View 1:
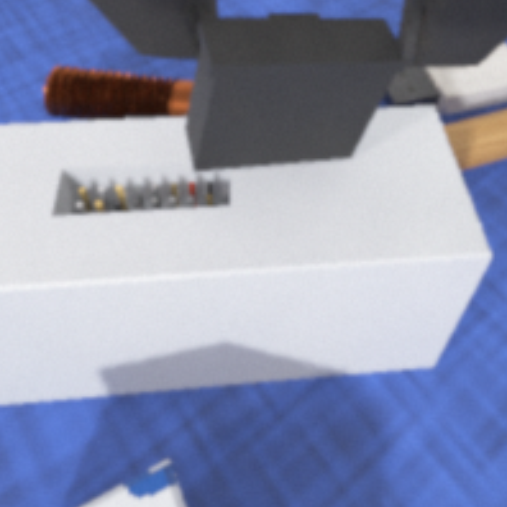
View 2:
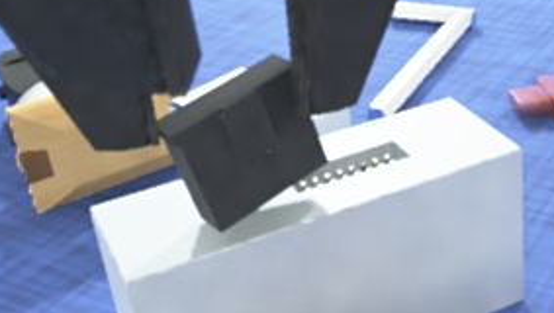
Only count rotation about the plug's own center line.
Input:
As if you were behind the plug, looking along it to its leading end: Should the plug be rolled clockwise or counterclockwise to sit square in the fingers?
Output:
Clockwise

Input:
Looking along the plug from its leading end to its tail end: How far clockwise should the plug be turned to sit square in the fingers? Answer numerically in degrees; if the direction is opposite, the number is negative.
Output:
-19

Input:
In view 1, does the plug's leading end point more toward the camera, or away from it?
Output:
Away

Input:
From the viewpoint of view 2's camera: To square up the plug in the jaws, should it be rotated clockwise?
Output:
Yes

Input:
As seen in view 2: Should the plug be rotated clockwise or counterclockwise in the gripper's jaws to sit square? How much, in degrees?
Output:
19° clockwise
